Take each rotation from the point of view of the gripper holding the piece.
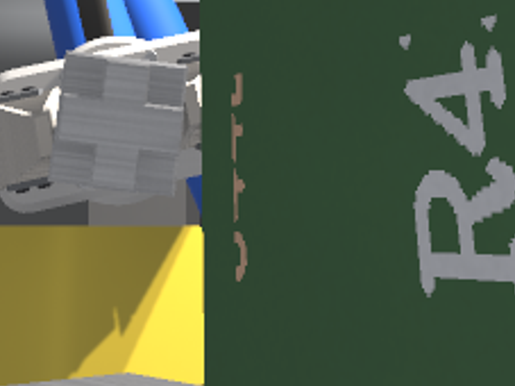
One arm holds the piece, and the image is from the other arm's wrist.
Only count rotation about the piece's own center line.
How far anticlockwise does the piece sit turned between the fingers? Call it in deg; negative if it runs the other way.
18
